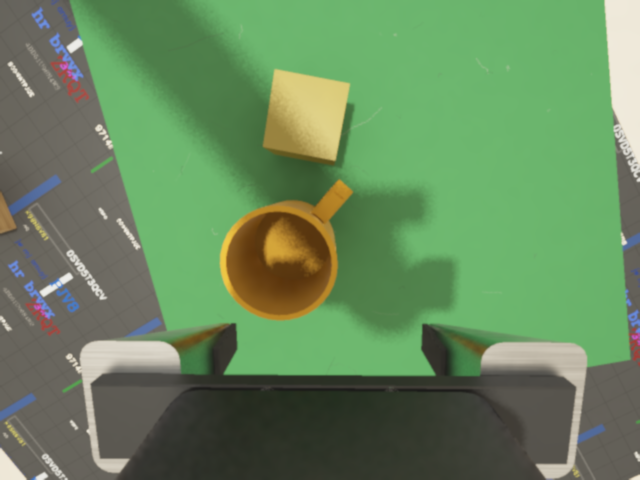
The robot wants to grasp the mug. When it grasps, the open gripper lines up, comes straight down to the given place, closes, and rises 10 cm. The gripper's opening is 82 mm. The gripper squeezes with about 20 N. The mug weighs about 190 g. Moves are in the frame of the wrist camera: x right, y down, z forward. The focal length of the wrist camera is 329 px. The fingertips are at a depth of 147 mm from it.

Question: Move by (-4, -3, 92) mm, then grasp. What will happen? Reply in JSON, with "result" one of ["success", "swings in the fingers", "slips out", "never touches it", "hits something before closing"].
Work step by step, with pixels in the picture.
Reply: Open fingertips: (263, 294) and (376, 294)
Their height above the table: 54 mm
Way in: a finger hits the mug at (253, 313).
Answer: {"result": "hits something before closing"}

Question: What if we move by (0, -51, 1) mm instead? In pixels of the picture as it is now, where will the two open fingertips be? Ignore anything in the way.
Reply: (238, 223) and (420, 222)

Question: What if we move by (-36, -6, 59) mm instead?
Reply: (204, 299) and (334, 299)

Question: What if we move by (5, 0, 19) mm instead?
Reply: (257, 324) and (420, 325)

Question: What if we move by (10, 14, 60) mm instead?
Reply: (277, 330) and (408, 330)

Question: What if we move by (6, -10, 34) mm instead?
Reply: (263, 298) and (413, 298)

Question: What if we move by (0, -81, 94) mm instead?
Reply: (269, 187) and (381, 186)

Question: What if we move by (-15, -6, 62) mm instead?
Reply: (237, 297) and (366, 297)
